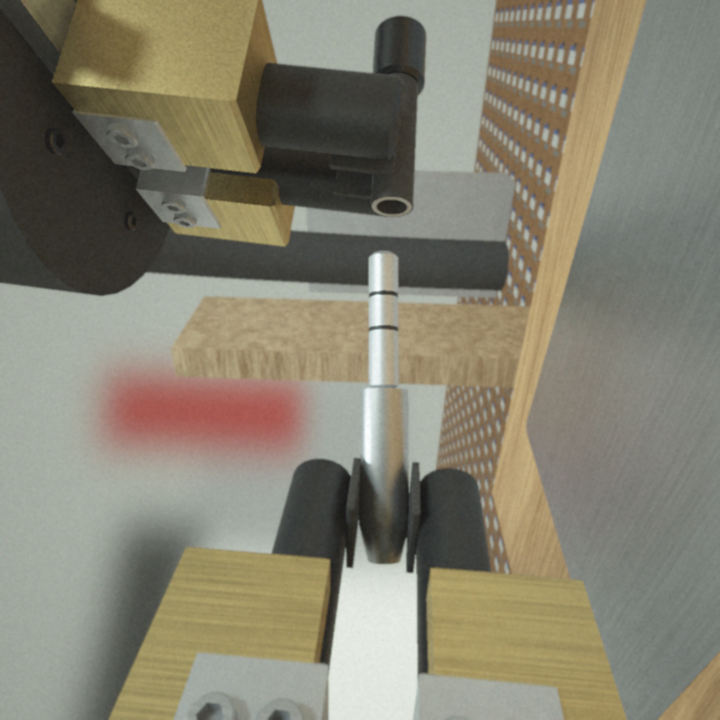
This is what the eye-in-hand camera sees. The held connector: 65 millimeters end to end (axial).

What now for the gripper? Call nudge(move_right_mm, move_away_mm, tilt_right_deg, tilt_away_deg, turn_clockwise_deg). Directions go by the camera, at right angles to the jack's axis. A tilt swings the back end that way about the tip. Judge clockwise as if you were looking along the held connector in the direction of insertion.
nudge(1.3, 0.2, -3, -5, 0)
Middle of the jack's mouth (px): (391, 207)
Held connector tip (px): (383, 254)
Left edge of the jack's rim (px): (376, 206)
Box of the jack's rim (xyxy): [376, 199, 407, 214]
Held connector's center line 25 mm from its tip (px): (383, 366)
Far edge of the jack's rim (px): (391, 214)
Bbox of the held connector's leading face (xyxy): [373, 250, 393, 257]
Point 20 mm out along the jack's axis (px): (387, 291)
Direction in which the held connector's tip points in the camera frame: [0.00, -0.99, 0.14]
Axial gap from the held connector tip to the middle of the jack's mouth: 0.0116 m
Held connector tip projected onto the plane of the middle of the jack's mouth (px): (386, 206)
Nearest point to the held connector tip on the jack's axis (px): (389, 254)
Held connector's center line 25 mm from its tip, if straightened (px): (377, 365)
